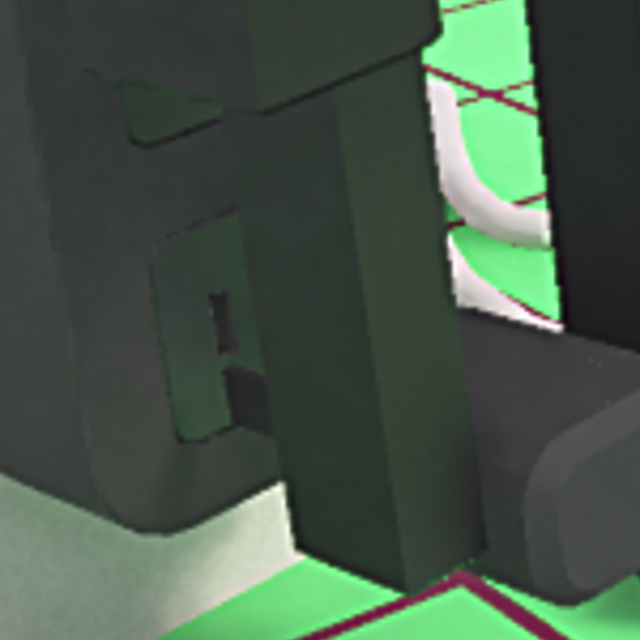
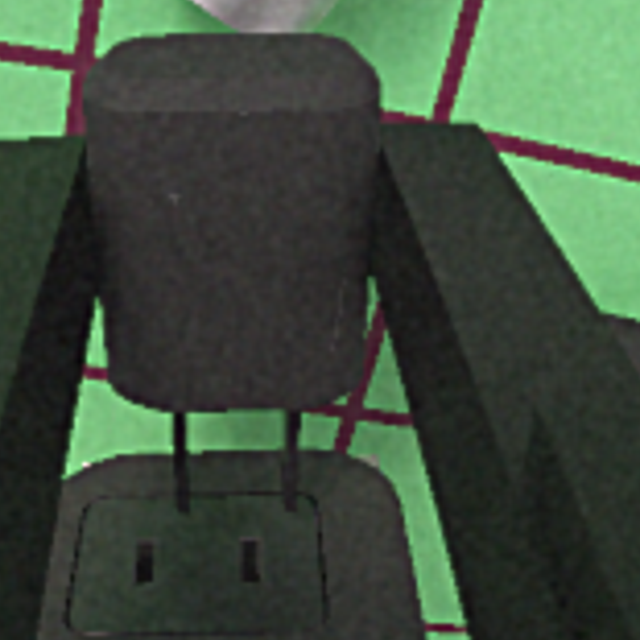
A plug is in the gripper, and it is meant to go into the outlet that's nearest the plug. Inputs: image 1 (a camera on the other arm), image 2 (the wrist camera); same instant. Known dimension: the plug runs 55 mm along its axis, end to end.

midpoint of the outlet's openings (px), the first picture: (269, 303)
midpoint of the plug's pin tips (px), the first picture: (275, 371)
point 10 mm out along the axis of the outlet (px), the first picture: (330, 323)
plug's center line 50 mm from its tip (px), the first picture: (610, 480)
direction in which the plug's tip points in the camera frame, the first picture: [-0.71, -0.20, 0.67]
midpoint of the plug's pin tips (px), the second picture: (236, 497)
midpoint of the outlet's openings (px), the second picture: (197, 559)
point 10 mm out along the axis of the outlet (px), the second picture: (192, 498)
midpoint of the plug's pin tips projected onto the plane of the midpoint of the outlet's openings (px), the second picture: (238, 532)
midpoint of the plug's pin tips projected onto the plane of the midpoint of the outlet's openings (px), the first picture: (240, 359)
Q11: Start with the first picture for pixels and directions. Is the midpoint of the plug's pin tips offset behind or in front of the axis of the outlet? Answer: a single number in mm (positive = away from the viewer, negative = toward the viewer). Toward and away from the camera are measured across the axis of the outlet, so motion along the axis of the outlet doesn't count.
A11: -1.4
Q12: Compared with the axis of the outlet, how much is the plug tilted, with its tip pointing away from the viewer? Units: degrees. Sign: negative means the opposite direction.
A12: 2.3
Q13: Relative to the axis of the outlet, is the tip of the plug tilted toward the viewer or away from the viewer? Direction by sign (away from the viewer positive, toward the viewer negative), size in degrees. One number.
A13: 2.3
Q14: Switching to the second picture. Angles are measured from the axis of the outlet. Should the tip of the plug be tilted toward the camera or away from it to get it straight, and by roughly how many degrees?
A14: Toward the camera, 2.0°
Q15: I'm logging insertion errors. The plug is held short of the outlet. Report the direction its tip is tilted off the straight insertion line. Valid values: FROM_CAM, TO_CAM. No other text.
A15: FROM_CAM
